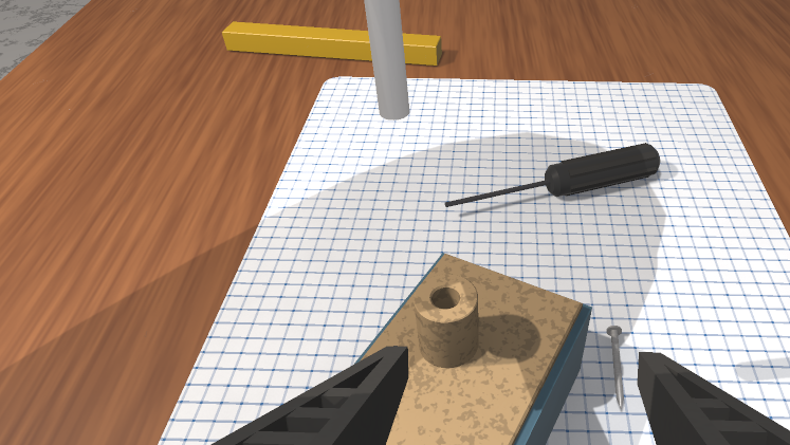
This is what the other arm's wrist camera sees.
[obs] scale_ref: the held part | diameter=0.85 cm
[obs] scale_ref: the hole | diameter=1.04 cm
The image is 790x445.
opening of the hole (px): (445, 296)
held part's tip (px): (394, 112)
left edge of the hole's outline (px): (431, 298)
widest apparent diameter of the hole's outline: 29 px
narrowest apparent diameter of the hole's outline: 21 px
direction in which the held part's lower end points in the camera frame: [-0.01, 0.73, 0.69]
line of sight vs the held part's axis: 59°
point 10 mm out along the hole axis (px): (444, 277)
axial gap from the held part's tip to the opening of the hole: 73.8 mm
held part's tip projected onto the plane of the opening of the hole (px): (414, 288)
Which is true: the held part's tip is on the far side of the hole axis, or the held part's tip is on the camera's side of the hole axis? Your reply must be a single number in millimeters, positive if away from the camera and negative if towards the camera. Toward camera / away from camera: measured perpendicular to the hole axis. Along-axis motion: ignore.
5.5
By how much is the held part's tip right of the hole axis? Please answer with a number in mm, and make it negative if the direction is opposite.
-11.0
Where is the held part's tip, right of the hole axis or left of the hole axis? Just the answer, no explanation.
left
